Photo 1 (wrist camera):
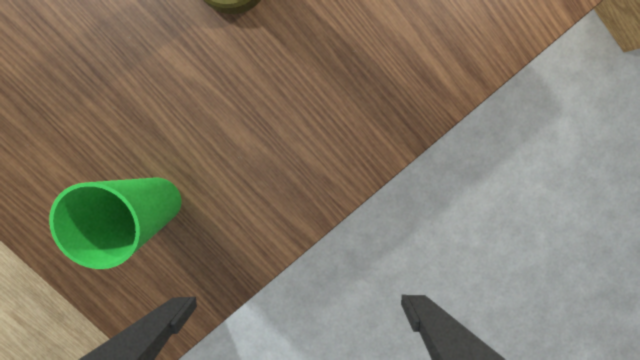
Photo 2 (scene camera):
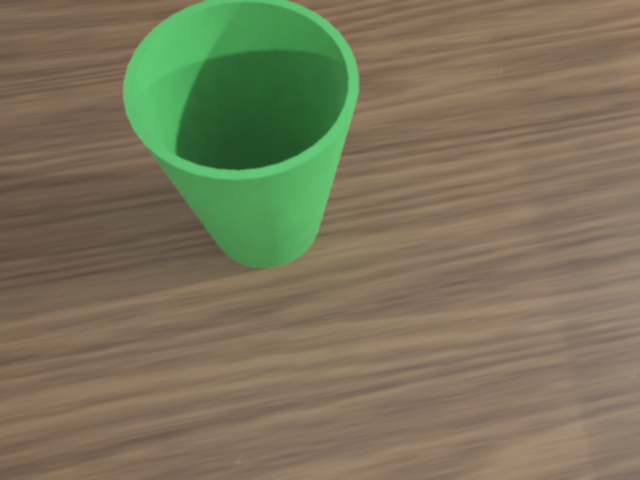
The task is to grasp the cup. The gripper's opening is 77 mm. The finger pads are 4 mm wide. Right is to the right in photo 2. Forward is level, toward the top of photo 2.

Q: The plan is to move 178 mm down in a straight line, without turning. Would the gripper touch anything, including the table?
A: No
